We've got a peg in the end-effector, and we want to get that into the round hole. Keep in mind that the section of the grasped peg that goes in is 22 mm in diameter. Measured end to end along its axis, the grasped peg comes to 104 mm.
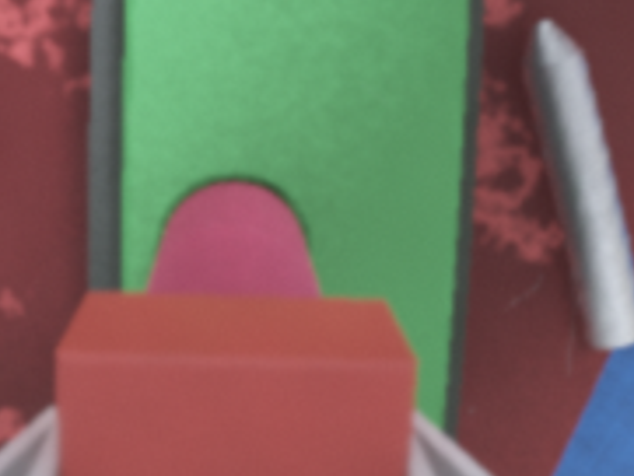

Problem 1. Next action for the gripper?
It's lined up and straight, so push it straight in.
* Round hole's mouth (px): (233, 250)
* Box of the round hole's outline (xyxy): [162, 180, 303, 319]
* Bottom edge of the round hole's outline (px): (233, 319)
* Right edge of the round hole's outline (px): (304, 250)
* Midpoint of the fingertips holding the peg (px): (232, 458)
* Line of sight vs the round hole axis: 11°
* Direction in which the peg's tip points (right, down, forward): [0.00, -0.23, 0.97]
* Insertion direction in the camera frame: [0.00, -0.23, 0.97]
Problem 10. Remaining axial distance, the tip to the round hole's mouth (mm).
Can't tell exactly from nearly end-on: about 0 to 6 mm. A side view would settle it.
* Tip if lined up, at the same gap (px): (233, 250)
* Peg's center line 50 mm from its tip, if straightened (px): (232, 332)
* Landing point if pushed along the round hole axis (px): (233, 250)
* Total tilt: 0°
